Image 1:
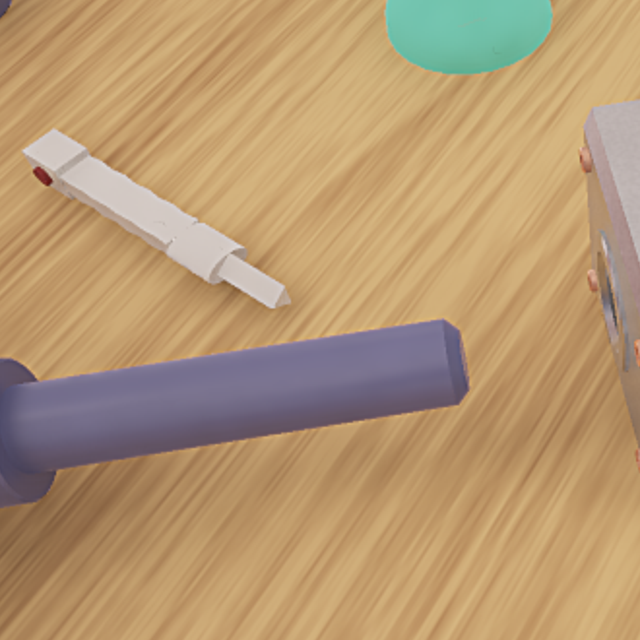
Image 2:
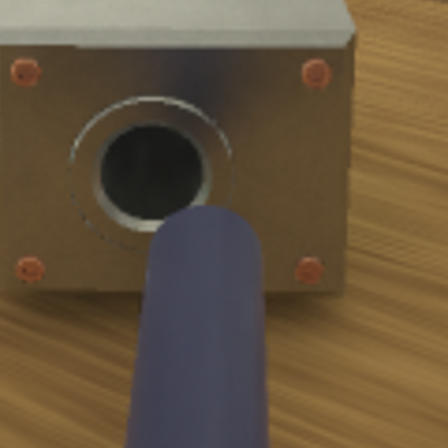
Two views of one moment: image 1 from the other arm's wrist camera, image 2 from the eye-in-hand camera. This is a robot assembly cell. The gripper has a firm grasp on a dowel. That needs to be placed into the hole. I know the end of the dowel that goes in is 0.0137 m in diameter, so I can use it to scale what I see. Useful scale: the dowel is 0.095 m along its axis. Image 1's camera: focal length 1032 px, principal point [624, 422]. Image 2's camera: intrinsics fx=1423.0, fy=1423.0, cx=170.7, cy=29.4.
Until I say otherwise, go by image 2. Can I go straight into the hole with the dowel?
No. Tilt the dowel's rear end 3° to the right, pivoting on its tip. Move the dowel 0.0069 m to the left and 0.0007 m away from the viewer. Then slide it straight in.
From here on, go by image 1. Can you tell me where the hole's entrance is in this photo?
[607, 302]
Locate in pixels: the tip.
[464, 359]
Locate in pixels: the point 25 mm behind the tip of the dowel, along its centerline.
[302, 385]
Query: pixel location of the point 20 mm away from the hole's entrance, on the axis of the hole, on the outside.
[486, 324]
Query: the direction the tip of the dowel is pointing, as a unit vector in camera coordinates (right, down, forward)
[0.98, -0.16, 0.07]
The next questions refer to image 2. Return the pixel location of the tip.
[205, 249]
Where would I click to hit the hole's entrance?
[151, 176]
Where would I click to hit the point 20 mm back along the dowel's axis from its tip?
[202, 332]
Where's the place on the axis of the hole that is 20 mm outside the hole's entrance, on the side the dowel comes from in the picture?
[149, 239]
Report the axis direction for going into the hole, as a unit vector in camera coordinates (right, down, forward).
[0.00, -0.29, 0.96]
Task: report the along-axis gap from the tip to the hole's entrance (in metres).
0.0244
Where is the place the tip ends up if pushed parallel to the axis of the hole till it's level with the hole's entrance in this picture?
[201, 171]
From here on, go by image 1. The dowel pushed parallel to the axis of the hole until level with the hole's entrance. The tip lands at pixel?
[616, 331]
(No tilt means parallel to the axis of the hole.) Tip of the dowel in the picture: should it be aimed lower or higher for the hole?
higher
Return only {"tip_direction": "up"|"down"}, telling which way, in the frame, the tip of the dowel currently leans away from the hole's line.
{"tip_direction": "down"}
